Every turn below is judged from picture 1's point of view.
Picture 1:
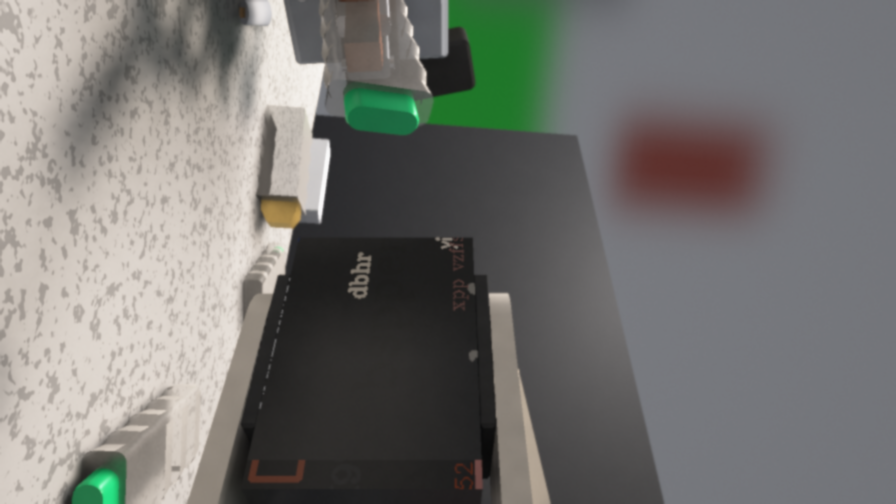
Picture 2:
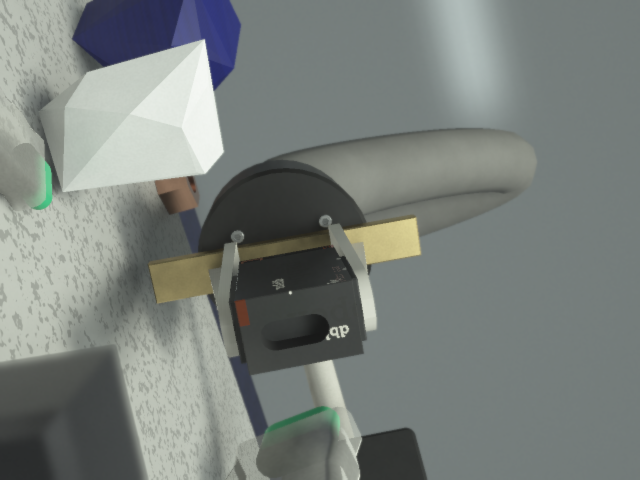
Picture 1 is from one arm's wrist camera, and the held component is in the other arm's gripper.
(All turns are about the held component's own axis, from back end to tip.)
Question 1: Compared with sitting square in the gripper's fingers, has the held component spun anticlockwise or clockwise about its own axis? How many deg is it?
clockwise, 15.0°
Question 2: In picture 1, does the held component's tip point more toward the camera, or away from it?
toward
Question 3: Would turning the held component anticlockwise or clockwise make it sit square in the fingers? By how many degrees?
anticlockwise, 15.0°
